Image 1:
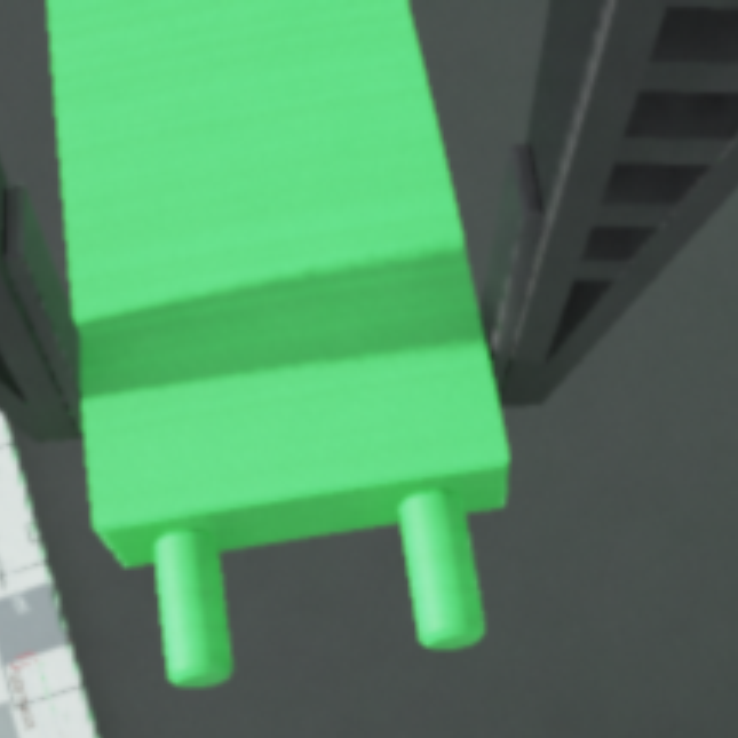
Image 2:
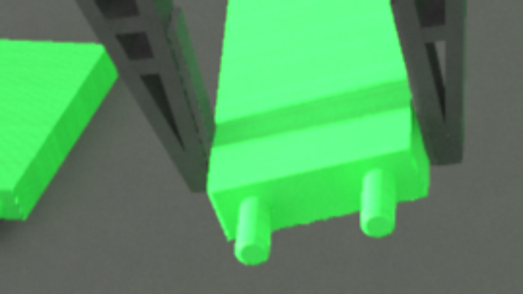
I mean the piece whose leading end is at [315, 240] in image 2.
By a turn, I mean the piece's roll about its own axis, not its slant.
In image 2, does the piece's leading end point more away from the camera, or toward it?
toward

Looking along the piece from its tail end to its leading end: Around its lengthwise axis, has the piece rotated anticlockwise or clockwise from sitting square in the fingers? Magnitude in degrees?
clockwise, 5.1°
